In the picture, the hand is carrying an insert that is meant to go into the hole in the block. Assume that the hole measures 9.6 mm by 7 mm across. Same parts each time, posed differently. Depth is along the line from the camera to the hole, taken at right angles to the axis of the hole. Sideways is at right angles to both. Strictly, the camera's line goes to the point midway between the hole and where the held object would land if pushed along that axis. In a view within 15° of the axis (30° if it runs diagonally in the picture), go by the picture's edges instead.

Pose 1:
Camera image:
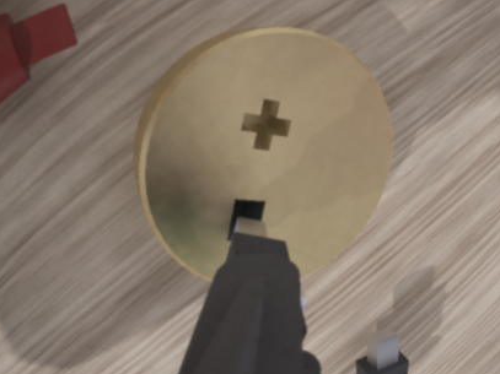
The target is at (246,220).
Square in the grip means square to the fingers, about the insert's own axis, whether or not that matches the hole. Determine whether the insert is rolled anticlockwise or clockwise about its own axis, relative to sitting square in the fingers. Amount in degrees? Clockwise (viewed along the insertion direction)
18° clockwise

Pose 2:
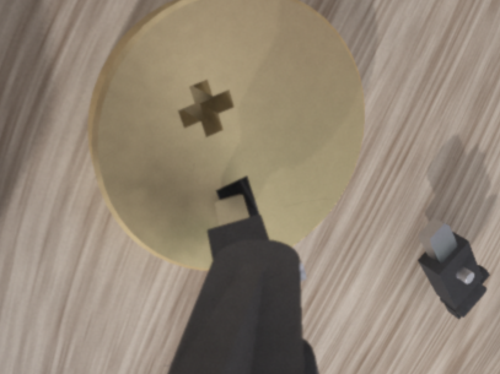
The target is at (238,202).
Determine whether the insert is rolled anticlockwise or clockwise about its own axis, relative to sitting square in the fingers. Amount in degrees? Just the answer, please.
11° anticlockwise

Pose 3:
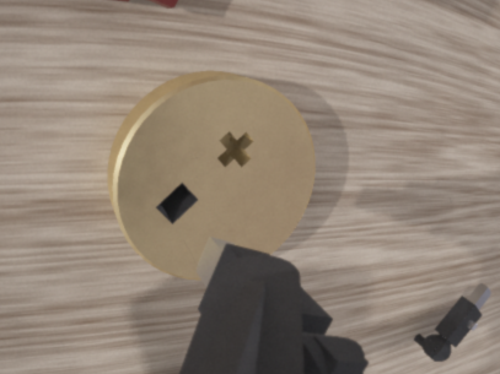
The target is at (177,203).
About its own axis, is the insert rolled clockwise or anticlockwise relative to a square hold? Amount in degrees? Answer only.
30° clockwise
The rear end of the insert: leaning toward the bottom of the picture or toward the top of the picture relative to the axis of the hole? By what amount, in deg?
0°

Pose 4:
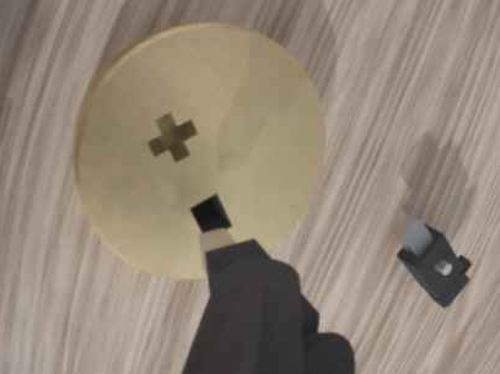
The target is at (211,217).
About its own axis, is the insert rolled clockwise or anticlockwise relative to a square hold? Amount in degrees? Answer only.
0°
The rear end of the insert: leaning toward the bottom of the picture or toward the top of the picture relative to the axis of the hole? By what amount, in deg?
6° down

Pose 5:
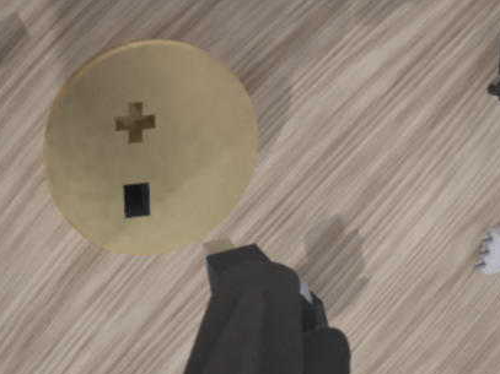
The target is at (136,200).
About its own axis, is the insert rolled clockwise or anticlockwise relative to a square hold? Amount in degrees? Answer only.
0°
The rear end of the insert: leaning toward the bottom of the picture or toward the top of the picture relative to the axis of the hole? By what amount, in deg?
0°

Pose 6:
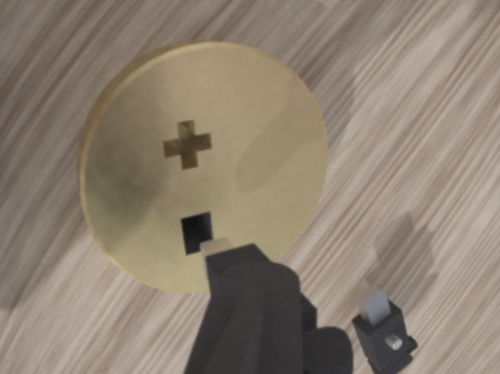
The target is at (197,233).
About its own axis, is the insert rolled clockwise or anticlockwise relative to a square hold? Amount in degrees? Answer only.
0°
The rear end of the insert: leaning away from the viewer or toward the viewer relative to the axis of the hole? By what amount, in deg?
0°

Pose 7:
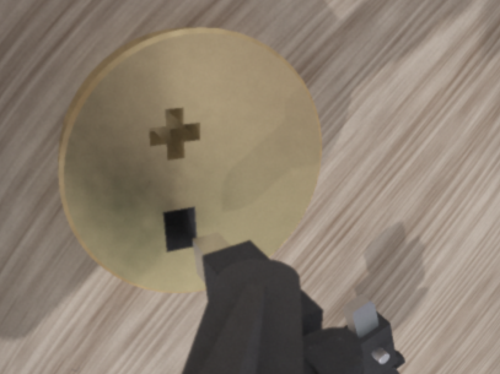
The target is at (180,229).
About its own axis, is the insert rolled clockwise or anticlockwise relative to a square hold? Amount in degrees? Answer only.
0°
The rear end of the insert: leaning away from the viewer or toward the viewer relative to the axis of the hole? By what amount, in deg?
5° away

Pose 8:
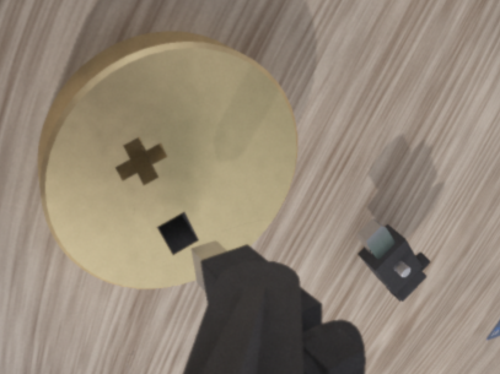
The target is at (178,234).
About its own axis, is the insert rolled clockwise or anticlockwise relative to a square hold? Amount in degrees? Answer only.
0°
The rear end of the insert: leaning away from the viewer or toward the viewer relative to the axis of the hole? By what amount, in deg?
8° toward
